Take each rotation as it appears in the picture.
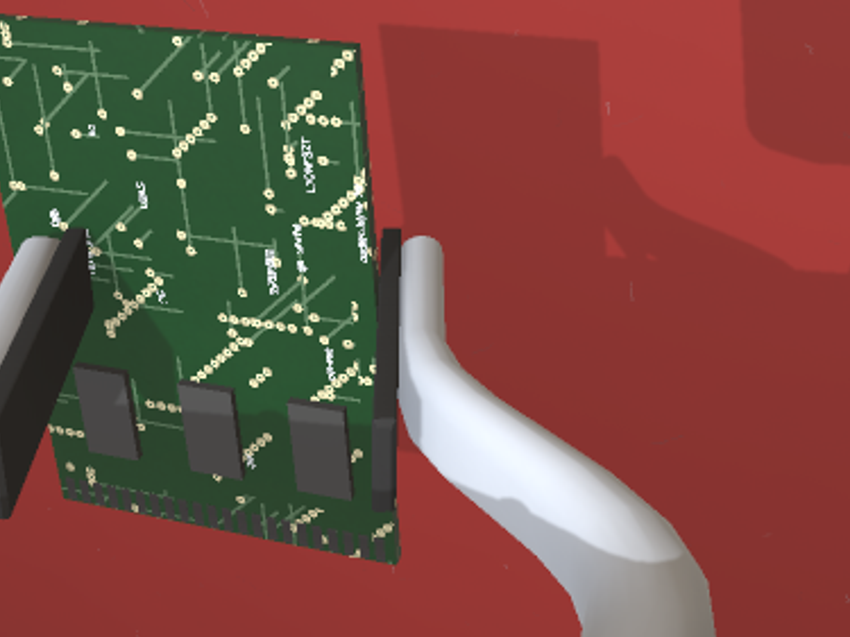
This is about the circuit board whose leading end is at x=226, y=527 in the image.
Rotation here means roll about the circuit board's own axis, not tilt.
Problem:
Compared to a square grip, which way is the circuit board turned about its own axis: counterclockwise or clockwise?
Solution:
Clockwise
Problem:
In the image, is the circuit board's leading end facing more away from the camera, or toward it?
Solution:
Away
